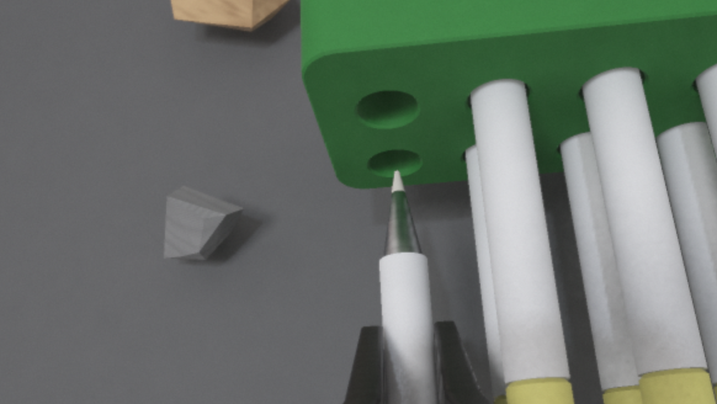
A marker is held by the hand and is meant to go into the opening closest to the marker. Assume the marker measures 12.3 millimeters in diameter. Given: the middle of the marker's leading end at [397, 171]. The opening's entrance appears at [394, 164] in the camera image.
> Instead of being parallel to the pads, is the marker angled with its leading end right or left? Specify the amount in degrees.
0°
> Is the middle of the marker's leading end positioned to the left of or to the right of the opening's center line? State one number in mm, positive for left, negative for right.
-0.4
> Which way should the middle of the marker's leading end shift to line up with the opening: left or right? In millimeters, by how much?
0.4 mm left
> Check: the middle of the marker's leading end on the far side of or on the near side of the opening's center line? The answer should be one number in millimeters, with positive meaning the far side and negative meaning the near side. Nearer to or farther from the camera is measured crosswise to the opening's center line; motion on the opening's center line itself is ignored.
-0.7
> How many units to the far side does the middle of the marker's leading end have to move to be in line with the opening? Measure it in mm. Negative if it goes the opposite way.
+0.7
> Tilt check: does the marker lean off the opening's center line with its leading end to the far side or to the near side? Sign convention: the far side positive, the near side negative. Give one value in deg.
0
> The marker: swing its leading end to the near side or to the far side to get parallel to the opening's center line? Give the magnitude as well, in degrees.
0°
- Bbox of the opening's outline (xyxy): [368, 150, 420, 176]
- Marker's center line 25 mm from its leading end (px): [403, 259]
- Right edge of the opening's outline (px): [420, 162]
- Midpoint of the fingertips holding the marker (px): [410, 364]
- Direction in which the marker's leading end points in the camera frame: [-0.06, -0.95, 0.31]
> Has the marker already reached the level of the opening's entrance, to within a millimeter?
No
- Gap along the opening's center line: 2.8 mm
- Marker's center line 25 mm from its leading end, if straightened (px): [403, 259]
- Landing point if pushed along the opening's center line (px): [396, 162]
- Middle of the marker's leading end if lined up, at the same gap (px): [395, 173]
